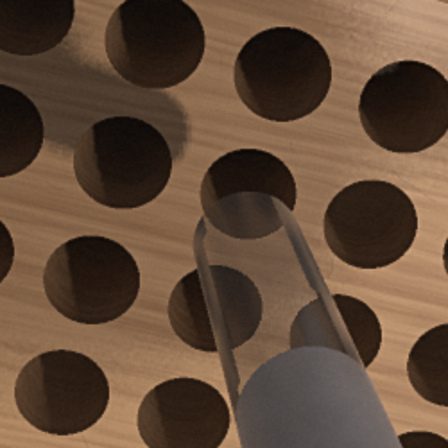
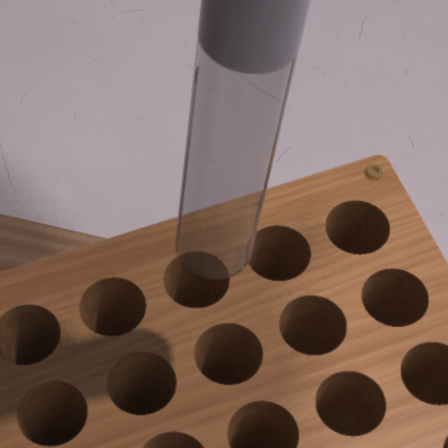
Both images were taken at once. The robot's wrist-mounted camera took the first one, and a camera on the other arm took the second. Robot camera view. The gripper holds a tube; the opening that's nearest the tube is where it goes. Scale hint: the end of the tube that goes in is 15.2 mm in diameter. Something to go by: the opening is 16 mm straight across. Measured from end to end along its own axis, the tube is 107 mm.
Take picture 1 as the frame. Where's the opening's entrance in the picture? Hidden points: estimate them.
(248,194)

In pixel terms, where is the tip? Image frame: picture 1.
(246,240)

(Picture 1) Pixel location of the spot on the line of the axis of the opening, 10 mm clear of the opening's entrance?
(249,214)

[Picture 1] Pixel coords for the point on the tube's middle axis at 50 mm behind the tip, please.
(302,400)

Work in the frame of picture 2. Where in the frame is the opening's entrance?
(228,353)

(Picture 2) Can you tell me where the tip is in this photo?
(212,250)

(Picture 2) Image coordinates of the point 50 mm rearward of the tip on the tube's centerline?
(246,52)

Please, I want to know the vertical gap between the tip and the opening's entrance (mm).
37.4 mm

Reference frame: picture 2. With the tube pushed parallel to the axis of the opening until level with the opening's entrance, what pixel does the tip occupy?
(211,336)

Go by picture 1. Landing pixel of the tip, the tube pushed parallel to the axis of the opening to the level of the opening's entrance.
(244,160)

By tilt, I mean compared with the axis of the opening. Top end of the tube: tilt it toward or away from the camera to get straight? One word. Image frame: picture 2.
toward

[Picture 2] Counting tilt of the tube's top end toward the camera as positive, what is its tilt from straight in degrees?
-4°

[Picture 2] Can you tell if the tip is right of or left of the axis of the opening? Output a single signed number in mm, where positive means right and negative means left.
-4.2

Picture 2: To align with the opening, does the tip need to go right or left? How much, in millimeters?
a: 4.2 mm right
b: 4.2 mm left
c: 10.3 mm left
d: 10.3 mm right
a

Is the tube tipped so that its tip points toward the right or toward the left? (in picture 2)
Its tip points toward the left.

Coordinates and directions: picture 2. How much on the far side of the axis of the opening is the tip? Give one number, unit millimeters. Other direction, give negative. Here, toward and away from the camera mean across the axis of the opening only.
+4.2
